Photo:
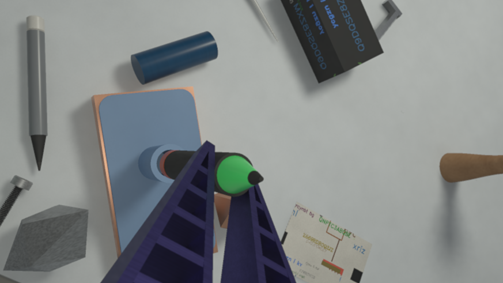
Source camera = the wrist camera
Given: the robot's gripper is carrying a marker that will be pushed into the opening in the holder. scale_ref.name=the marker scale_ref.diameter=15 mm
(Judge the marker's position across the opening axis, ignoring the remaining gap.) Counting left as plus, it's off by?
3.4 mm
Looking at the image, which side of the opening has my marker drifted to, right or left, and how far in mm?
Left, 3.4 mm
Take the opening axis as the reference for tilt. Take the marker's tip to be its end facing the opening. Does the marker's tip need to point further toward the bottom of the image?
Yes
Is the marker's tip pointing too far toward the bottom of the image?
No
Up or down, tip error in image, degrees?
Up 2°
